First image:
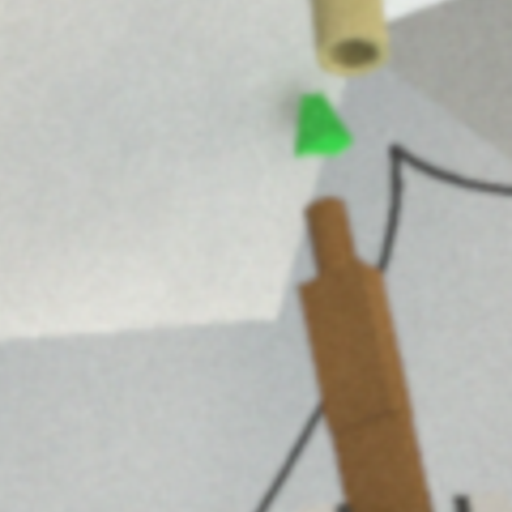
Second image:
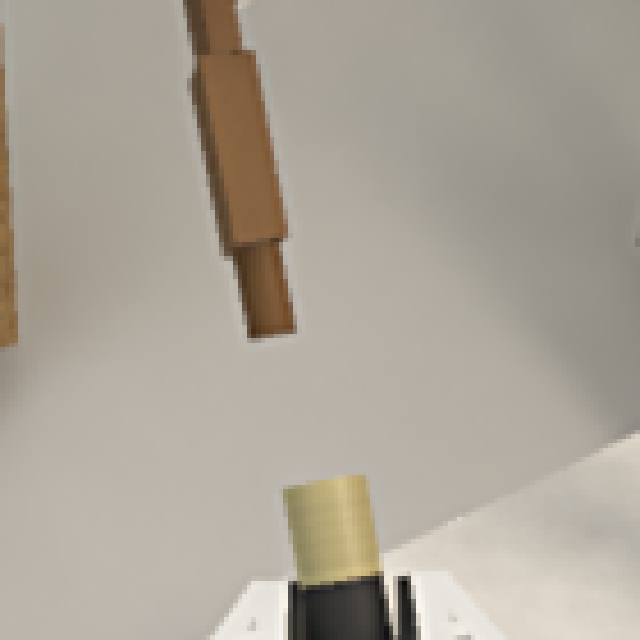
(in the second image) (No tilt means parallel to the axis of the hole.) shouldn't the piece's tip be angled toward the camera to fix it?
yes
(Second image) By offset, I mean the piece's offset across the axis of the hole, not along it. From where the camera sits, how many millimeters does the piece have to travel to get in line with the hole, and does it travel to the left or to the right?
2.9 mm, to the right
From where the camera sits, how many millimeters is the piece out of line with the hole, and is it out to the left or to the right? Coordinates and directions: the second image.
2.9 mm, to the left
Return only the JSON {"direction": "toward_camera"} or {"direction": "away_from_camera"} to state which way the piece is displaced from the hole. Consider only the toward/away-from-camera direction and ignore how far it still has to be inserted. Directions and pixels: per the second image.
{"direction": "away_from_camera"}
